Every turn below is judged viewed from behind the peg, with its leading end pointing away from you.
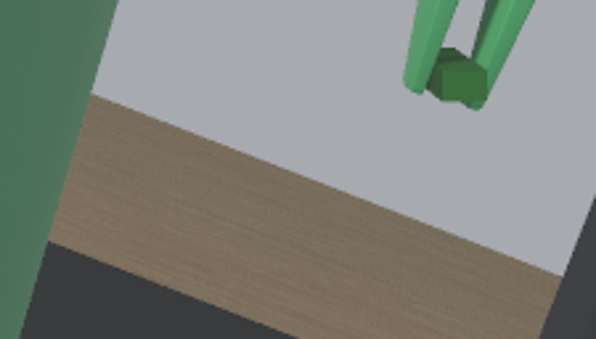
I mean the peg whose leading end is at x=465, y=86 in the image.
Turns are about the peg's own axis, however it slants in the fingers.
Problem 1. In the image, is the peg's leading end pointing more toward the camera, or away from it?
toward
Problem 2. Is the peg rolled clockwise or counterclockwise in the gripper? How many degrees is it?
clockwise, 17°
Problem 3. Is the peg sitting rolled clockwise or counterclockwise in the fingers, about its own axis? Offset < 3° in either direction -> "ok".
clockwise
